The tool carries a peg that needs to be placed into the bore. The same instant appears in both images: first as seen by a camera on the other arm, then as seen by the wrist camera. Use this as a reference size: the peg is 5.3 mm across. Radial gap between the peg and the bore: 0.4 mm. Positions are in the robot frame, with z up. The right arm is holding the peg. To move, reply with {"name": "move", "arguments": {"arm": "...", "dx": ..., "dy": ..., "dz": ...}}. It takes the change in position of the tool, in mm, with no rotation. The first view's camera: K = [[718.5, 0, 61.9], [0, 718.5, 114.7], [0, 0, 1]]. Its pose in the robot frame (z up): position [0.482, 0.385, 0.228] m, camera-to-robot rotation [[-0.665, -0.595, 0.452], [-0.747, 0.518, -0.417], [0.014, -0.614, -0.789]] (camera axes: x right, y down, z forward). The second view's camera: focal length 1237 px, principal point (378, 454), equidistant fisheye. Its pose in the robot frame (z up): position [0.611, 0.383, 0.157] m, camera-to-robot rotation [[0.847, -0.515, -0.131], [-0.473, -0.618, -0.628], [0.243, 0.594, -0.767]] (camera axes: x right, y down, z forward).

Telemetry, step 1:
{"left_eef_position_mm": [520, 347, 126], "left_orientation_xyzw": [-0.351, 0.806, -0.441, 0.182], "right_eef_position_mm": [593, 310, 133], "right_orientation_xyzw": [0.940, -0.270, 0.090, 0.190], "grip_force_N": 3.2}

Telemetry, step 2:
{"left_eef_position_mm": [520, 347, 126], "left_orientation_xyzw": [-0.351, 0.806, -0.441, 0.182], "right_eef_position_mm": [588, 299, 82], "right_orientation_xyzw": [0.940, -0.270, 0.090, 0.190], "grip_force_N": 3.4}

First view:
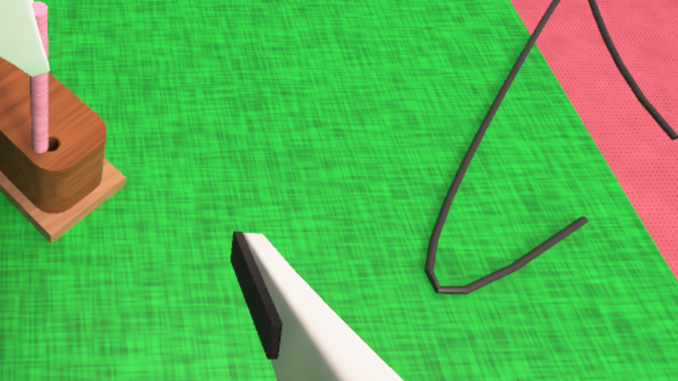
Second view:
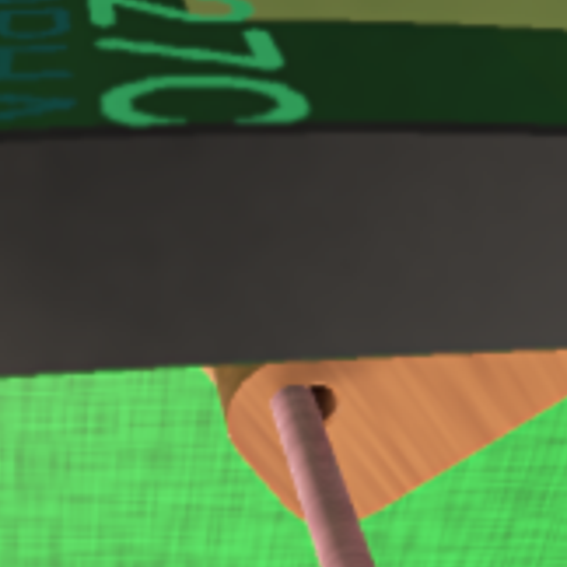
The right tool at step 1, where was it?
[593, 310, 133]
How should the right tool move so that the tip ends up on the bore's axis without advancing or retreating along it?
{"name": "move", "arguments": {"arm": "right", "dx": 1, "dy": -5, "dz": 0}}
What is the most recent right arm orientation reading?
[0.940, -0.270, 0.090, 0.190]
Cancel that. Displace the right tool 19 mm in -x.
{"name": "move", "arguments": {"arm": "right", "dx": -19, "dy": 0, "dz": 0}}
